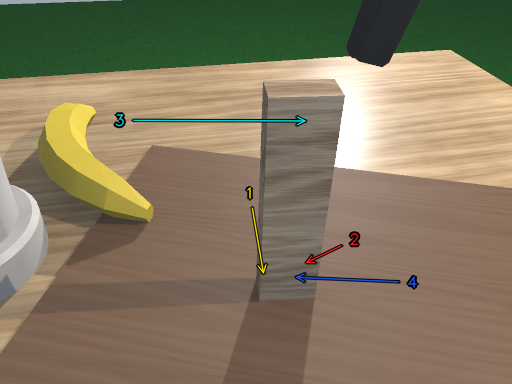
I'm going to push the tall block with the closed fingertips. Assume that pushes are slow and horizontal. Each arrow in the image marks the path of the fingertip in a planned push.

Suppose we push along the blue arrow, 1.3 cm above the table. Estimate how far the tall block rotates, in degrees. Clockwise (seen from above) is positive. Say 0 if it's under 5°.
12
